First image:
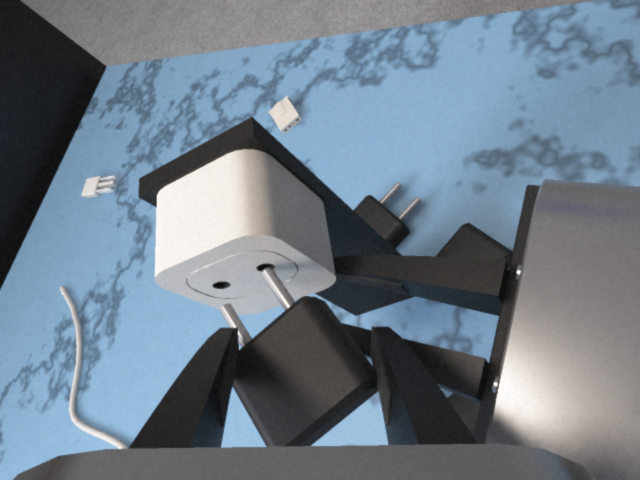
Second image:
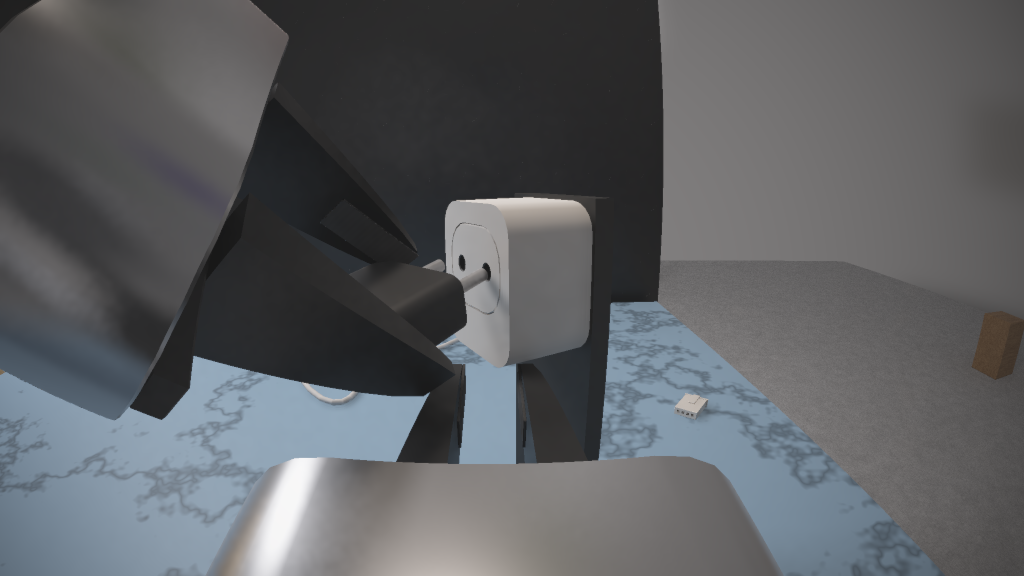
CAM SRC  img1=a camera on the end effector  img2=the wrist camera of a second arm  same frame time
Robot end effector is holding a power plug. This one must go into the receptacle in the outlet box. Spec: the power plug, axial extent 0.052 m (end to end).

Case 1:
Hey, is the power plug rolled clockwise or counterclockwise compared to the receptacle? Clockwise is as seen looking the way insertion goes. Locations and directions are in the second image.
Clockwise

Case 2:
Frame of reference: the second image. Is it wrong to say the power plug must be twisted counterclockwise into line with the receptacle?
No

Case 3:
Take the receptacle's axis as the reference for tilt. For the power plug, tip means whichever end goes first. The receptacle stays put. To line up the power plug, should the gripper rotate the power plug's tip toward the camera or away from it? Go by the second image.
Rotate the tip 21.0° toward the camera.

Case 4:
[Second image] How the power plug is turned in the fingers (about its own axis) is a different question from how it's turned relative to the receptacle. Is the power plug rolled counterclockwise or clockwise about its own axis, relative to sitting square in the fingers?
Counterclockwise

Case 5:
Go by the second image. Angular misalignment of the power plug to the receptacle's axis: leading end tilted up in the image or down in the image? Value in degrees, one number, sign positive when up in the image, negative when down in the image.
15.3
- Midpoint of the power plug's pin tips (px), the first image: [245, 288]
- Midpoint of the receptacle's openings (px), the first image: [243, 276]
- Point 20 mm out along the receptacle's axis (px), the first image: [247, 332]
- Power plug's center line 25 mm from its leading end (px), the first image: [283, 348]
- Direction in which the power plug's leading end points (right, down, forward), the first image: [-0.55, -0.71, 0.44]
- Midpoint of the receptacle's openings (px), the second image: [473, 267]
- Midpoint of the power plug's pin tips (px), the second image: [461, 269]
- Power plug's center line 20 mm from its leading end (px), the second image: [420, 291]
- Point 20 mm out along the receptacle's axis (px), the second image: [418, 274]
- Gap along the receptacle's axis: 4.8 mm
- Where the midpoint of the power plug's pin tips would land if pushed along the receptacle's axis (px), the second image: [474, 267]
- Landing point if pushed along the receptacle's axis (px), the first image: [244, 276]
